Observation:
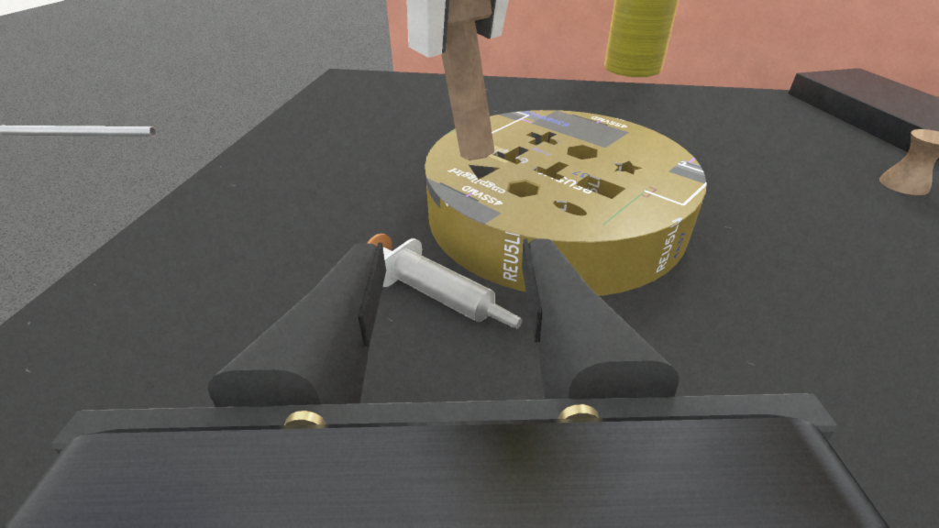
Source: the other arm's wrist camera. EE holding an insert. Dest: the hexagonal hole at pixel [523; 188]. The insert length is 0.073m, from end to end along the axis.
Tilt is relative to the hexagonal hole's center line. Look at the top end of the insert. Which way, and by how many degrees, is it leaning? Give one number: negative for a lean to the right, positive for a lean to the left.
+10.2°
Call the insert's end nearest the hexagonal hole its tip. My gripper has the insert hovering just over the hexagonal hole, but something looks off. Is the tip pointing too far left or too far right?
Too far right.
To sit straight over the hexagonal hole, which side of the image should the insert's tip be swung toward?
Left
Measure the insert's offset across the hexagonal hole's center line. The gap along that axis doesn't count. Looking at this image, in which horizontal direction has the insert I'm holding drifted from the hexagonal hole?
To the left.
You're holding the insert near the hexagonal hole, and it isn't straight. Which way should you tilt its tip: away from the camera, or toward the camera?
away
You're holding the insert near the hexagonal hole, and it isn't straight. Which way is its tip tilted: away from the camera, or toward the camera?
toward
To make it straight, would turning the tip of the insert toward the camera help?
No
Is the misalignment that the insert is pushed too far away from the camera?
No
